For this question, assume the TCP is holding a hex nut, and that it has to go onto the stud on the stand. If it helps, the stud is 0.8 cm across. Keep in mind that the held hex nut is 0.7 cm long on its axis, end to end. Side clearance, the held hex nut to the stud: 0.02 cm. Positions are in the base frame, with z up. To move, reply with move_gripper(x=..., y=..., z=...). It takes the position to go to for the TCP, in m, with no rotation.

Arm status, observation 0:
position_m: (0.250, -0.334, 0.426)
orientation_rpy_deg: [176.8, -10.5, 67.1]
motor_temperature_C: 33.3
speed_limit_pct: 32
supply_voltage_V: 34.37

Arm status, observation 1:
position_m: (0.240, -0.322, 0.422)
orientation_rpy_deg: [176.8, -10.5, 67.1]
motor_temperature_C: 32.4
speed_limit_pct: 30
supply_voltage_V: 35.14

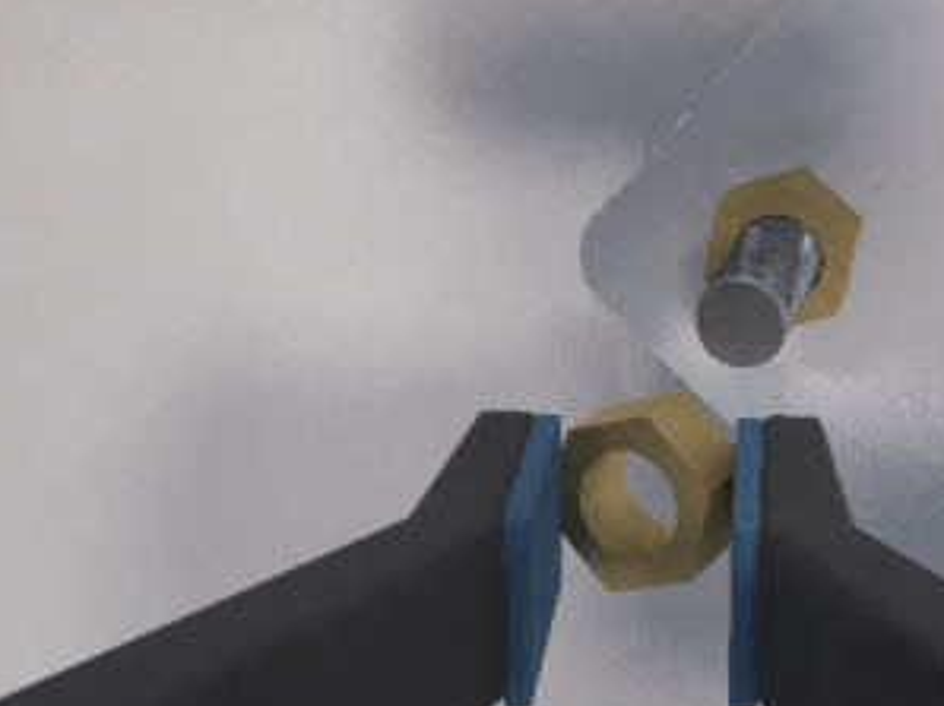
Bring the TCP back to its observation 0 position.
move_gripper(x=0.250, y=-0.334, z=0.426)
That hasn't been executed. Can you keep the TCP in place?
move_gripper(x=0.240, y=-0.322, z=0.422)
